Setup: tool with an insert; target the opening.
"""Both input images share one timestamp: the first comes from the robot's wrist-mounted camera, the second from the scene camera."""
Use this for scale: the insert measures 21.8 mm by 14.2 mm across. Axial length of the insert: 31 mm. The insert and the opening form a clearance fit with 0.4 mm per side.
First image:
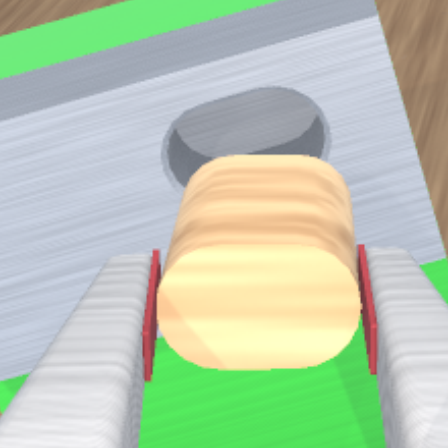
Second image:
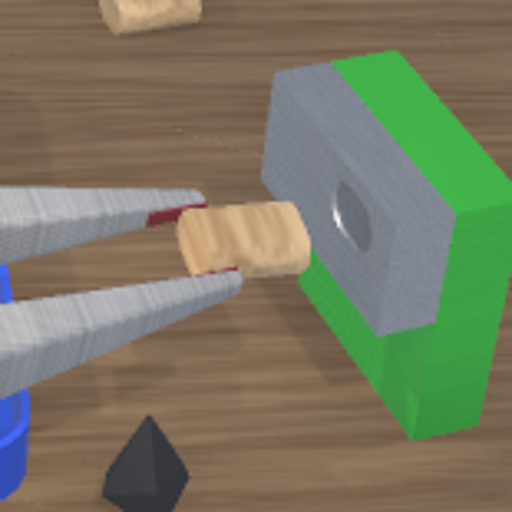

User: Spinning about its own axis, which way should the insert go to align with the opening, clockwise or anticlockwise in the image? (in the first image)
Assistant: It should go anticlockwise.
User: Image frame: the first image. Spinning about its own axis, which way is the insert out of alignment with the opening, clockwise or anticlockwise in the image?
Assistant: It's out clockwise.
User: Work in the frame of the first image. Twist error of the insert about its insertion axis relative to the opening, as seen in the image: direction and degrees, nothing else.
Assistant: clockwise 16°
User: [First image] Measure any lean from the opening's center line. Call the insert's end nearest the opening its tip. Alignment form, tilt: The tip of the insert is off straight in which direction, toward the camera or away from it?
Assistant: The tip is off straight by 7° away from the camera.
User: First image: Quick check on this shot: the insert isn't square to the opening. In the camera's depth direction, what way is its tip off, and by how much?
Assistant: Away from the camera, 7°
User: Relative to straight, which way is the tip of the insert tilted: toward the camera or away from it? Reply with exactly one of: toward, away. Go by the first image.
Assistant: away
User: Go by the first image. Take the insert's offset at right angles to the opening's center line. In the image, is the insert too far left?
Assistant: No
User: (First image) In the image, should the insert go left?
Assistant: Yes
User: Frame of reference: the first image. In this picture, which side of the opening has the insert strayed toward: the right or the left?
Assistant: It has strayed toward the right.
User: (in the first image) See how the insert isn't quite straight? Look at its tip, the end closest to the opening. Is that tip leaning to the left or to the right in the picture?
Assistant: Right
